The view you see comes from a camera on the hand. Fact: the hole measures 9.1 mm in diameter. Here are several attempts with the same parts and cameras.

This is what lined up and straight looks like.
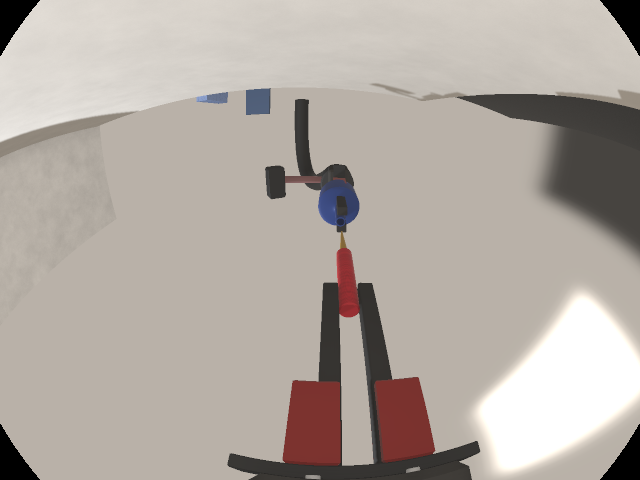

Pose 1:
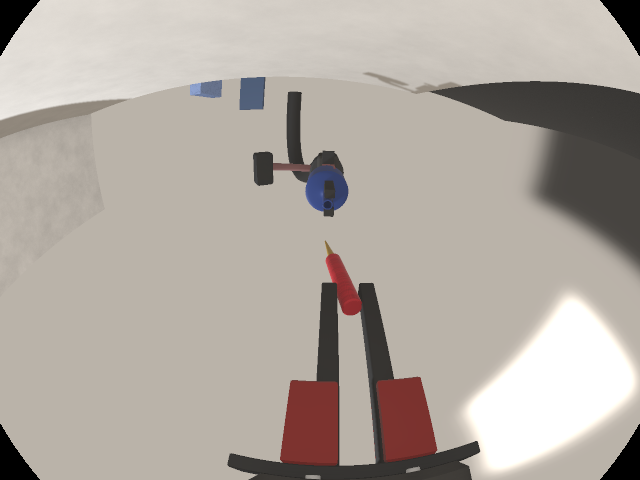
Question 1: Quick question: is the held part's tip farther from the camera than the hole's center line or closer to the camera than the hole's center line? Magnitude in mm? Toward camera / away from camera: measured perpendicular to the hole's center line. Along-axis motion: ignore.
farther, 32.8 mm

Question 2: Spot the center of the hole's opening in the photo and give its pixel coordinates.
(327, 204)

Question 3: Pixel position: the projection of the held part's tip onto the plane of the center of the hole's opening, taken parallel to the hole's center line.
(325, 231)

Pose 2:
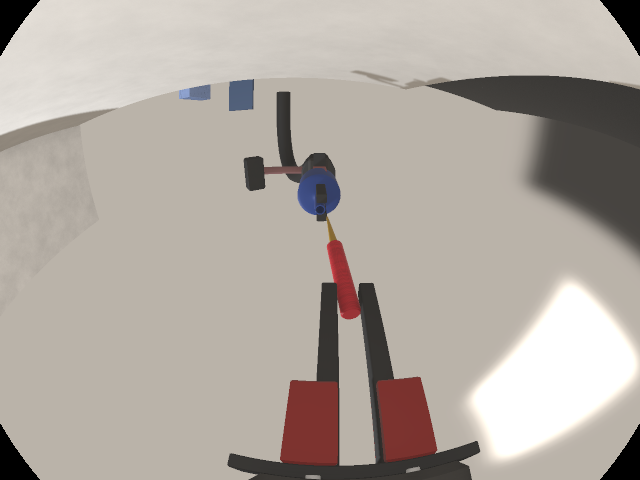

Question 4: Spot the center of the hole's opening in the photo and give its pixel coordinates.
(320, 209)

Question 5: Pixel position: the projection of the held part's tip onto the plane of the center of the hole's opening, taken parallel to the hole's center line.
(326, 209)

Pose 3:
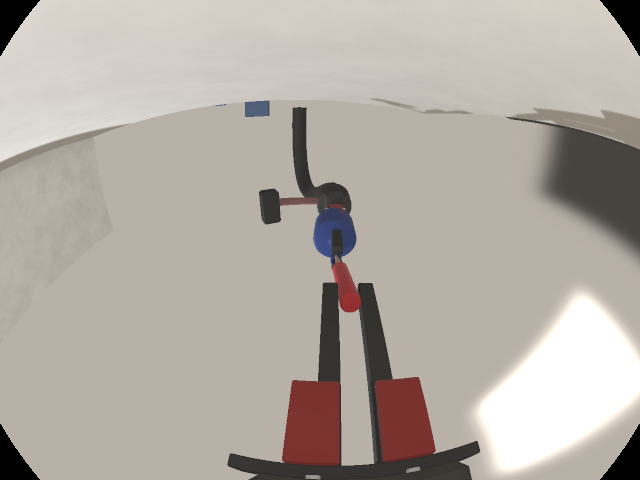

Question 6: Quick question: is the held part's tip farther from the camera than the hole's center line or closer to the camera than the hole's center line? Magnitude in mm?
closer, 7.9 mm

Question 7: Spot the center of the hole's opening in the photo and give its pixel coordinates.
(335, 261)

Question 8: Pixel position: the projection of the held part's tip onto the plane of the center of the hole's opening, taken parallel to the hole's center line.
(335, 255)

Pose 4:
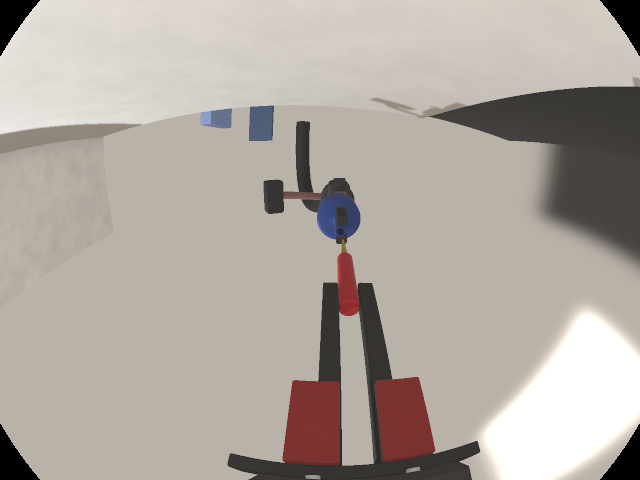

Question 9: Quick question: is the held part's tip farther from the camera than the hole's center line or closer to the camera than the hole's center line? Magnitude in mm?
farther, 8.2 mm

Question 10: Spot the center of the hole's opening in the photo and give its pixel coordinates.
(340, 231)

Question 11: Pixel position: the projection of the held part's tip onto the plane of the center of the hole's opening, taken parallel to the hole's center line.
(342, 238)

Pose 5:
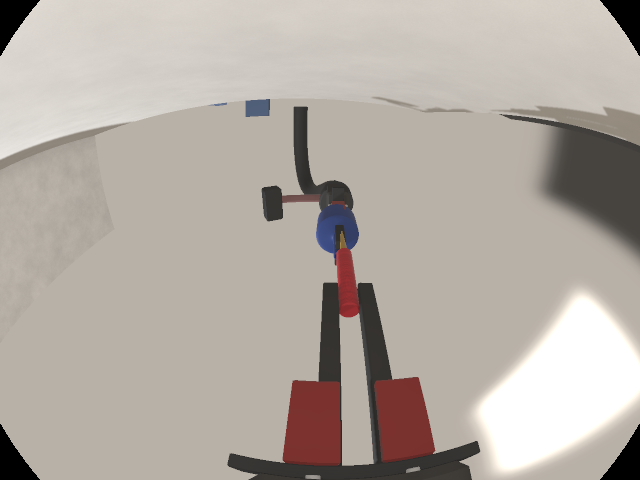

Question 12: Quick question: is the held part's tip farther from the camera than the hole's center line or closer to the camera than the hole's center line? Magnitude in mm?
closer, 31.1 mm

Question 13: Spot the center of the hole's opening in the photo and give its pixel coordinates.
(338, 256)

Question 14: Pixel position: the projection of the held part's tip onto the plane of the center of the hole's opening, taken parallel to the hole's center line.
(341, 231)

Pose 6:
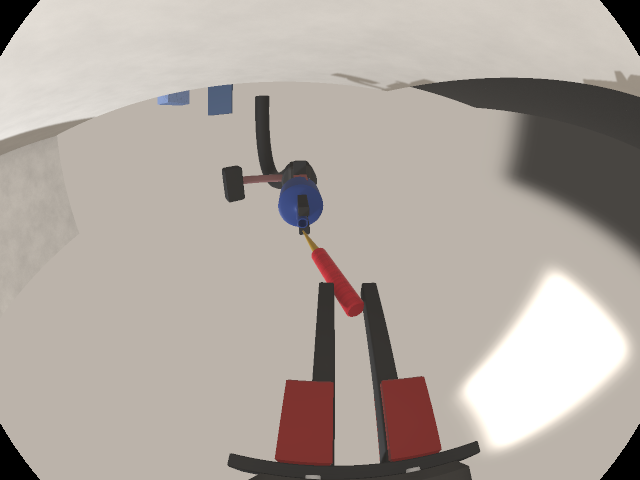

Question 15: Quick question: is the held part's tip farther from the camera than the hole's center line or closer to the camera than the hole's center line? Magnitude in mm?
farther, 4.7 mm

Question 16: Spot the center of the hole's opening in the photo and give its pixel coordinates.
(302, 223)

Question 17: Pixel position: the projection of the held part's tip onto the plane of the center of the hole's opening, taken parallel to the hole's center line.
(302, 227)

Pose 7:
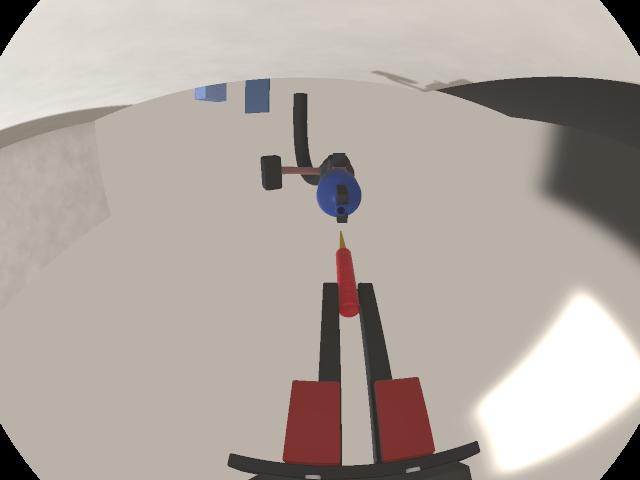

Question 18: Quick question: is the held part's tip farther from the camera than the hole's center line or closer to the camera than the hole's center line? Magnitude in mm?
farther, 21.1 mm

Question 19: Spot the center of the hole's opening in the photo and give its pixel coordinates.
(341, 210)

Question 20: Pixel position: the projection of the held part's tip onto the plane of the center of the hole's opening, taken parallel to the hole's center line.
(340, 229)
